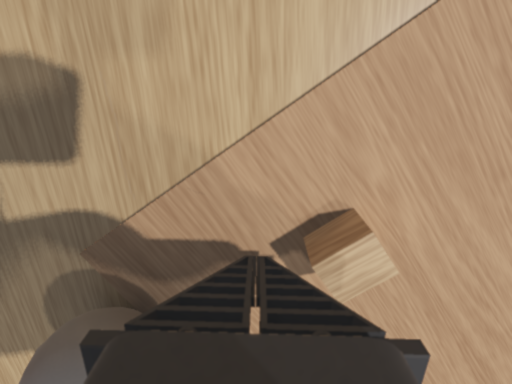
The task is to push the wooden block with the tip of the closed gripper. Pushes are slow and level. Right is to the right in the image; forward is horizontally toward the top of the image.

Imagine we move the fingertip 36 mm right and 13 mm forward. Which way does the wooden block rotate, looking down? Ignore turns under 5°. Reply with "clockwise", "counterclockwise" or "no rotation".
clockwise

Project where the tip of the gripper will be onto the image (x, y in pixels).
[340, 233]

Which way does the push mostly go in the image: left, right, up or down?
right

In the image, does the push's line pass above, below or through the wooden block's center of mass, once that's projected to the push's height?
Above it
